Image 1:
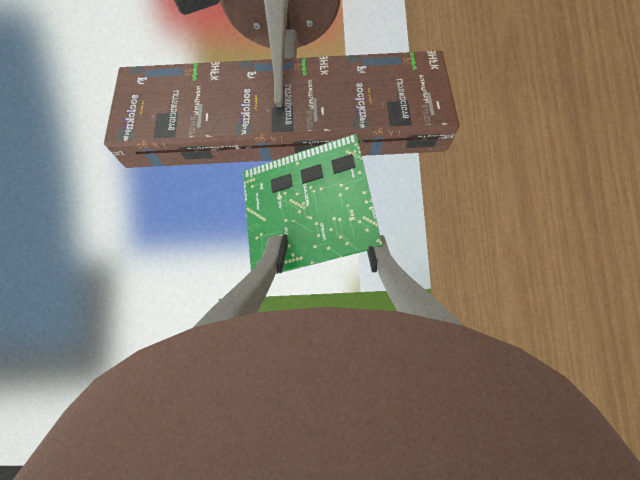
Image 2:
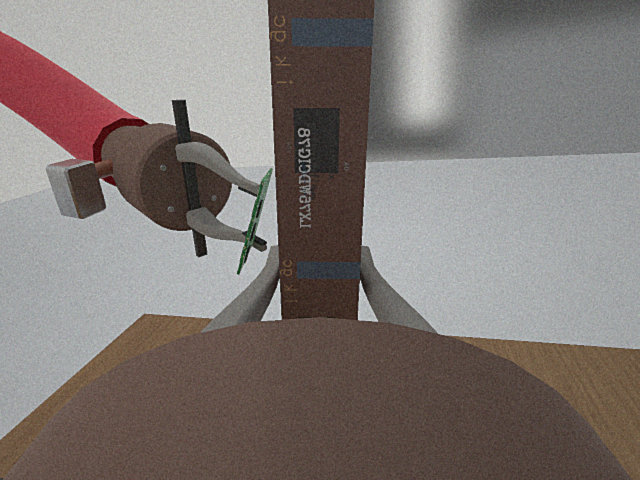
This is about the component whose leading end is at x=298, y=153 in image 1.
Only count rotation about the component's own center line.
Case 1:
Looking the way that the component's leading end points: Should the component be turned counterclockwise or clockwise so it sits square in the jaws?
Clockwise
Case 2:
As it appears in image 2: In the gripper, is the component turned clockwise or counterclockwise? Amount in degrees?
Clockwise, 17°
